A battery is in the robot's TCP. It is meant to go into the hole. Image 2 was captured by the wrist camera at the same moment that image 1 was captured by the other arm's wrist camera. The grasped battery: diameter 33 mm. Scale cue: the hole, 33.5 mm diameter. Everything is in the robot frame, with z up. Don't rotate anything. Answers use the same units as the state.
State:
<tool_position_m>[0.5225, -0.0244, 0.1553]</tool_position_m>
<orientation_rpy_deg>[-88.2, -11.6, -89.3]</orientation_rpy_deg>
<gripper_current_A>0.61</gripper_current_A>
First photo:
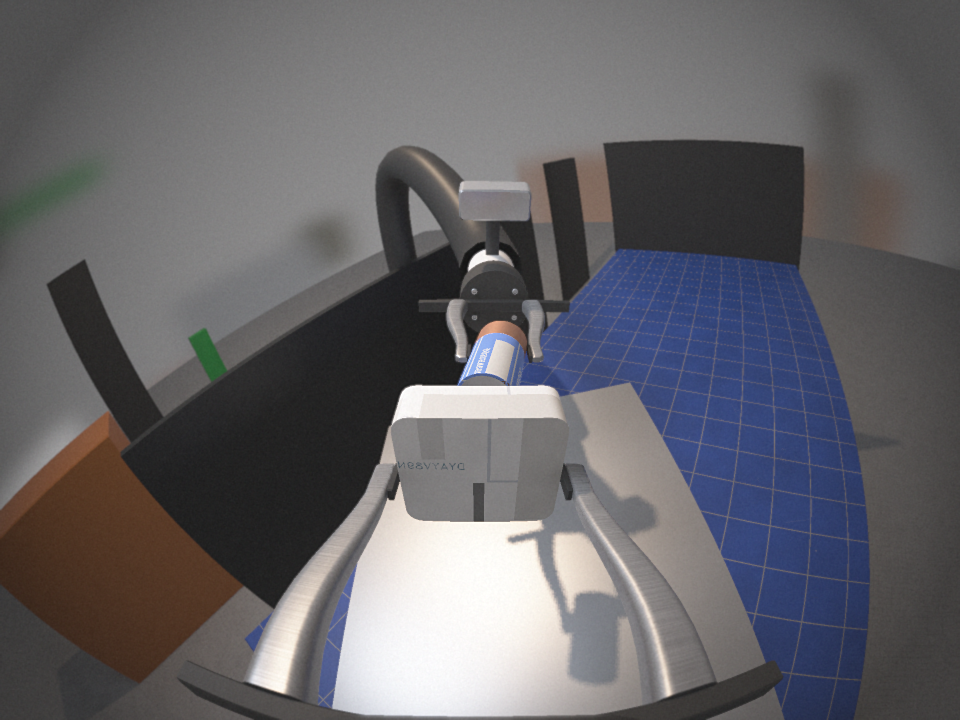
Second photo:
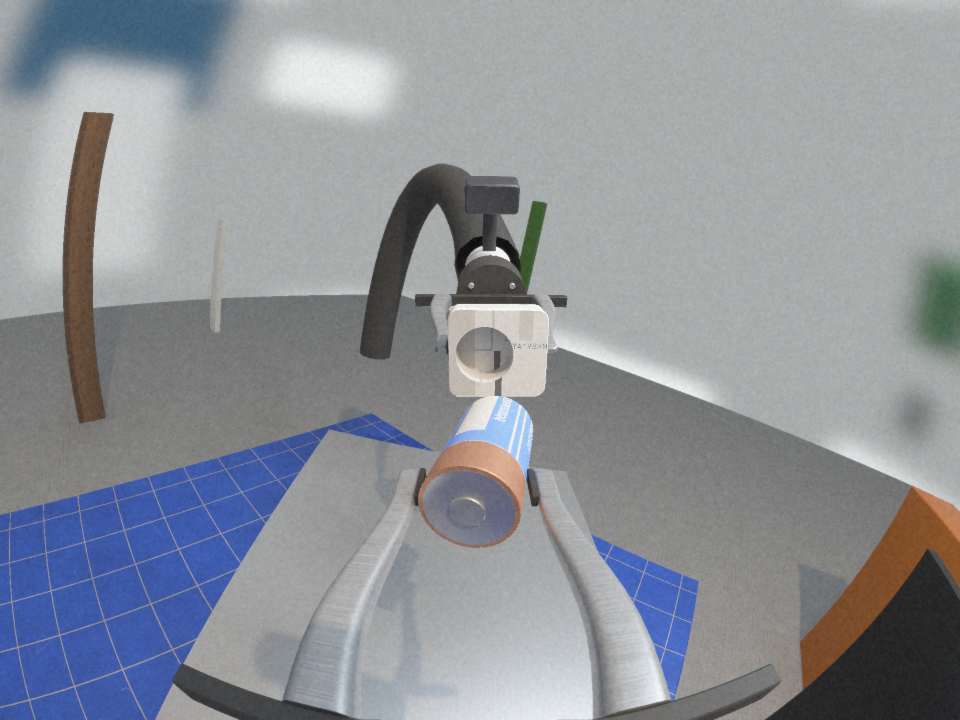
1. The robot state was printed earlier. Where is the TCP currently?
[0.5225, -0.0244, 0.1553]
